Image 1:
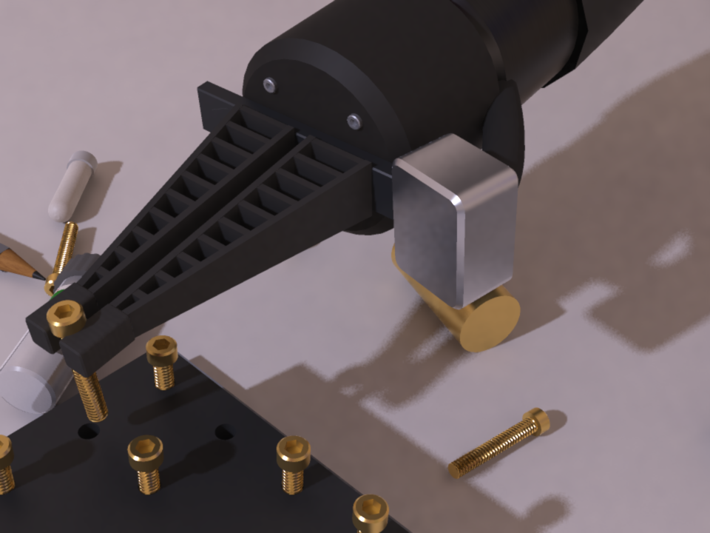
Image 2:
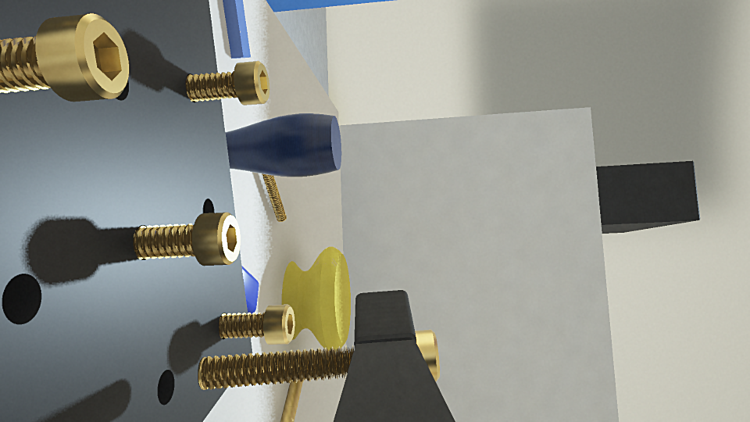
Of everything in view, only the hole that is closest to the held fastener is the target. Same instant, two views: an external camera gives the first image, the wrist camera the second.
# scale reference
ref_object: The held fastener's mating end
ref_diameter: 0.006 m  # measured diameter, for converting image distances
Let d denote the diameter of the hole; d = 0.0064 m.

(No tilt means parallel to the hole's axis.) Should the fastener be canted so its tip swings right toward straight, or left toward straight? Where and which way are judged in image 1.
Left
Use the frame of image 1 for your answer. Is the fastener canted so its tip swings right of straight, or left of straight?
Right
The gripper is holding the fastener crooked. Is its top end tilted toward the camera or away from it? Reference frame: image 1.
toward
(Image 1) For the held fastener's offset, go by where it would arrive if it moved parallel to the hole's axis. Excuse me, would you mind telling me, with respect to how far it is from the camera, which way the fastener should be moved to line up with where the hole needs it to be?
Farther from the camera
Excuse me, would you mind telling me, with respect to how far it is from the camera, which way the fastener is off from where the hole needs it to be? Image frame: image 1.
Too near the camera
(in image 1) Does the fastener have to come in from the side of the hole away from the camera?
No
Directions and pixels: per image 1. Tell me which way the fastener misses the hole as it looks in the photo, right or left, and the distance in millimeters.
Right, 3.3 millimeters
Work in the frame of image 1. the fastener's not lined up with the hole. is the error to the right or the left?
to the right
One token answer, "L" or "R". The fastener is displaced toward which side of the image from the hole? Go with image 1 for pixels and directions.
R
